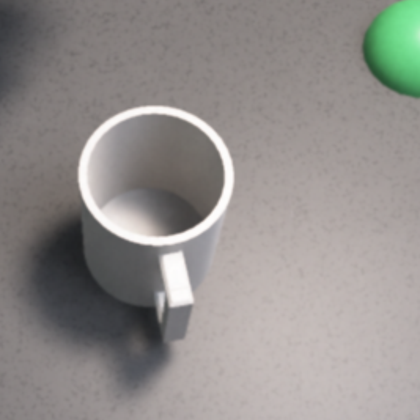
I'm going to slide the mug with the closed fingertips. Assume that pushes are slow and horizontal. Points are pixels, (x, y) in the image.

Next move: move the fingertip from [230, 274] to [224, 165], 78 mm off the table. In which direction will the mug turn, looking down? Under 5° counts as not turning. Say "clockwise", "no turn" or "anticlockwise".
anticlockwise
